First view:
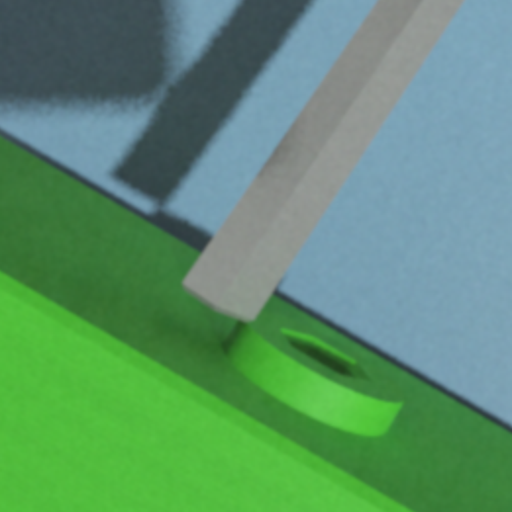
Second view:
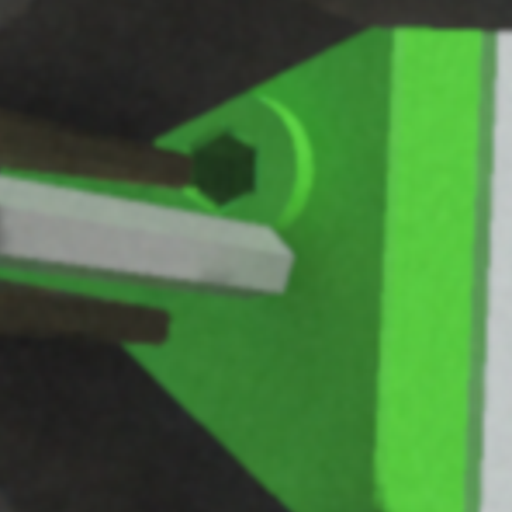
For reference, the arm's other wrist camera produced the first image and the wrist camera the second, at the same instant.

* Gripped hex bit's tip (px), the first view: (217, 302)
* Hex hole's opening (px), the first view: (326, 354)
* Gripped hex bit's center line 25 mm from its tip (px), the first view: (405, 23)
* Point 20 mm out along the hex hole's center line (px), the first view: (461, 135)
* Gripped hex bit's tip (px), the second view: (260, 264)
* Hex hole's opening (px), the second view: (220, 168)
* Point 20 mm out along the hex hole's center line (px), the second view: (94, 139)
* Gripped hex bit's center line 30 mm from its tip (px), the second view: (56, 231)
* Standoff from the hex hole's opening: 0 mm
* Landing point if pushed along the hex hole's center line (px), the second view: (261, 264)
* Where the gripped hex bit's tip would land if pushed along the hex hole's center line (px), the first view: (215, 304)
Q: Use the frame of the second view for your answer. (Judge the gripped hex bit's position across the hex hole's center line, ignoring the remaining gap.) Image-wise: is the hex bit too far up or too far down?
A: Too far down
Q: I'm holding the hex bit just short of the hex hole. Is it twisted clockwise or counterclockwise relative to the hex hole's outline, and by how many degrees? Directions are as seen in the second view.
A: Clockwise, 15.0 degrees.
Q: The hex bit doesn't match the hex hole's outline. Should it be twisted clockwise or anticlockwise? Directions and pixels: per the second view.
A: anticlockwise
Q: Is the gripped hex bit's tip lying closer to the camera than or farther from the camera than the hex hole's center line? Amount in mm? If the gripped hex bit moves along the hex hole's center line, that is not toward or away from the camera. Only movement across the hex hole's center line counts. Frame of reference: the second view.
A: Closer, 5 mm
